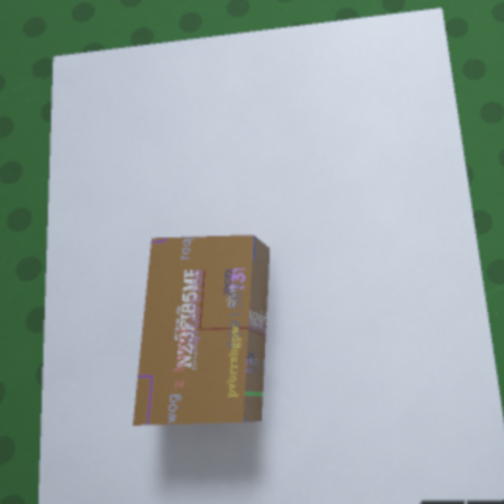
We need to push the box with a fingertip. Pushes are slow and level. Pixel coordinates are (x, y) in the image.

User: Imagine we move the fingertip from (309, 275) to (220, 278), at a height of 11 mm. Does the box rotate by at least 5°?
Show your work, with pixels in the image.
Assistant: In the image, it goes mostly left.
The center of mass is at (206, 329).
The push's line passes above the center of mass.
Pushing left, above the center of mass, turns it counterclockwise.
Answer: Yes
